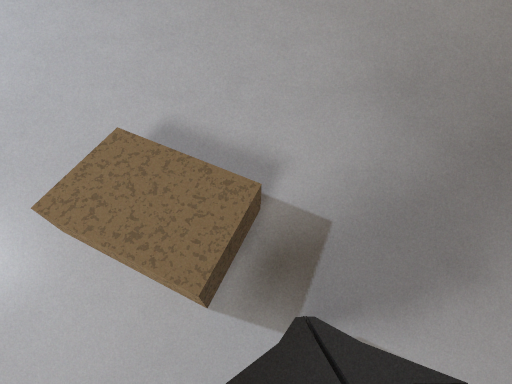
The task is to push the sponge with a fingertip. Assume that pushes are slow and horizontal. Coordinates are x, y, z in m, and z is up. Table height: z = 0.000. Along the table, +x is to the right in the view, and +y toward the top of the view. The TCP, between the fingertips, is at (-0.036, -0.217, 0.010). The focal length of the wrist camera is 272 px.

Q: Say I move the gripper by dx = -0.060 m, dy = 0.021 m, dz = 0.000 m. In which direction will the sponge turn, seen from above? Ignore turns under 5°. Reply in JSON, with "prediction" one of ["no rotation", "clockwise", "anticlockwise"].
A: {"prediction": "clockwise"}

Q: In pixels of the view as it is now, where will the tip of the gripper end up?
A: (170, 280)

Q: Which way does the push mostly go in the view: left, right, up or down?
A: left

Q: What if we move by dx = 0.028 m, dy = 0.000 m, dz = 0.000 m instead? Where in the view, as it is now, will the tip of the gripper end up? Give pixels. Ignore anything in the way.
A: (370, 330)

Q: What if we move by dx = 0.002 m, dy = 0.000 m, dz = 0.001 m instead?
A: (308, 329)
